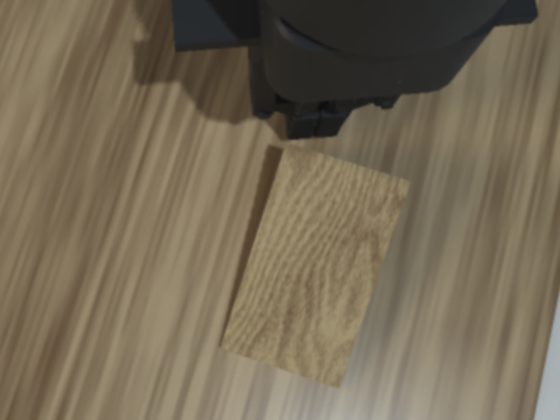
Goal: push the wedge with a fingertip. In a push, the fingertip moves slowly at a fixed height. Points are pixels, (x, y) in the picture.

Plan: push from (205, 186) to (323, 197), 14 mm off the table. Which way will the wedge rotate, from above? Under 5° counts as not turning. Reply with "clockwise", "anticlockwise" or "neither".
clockwise
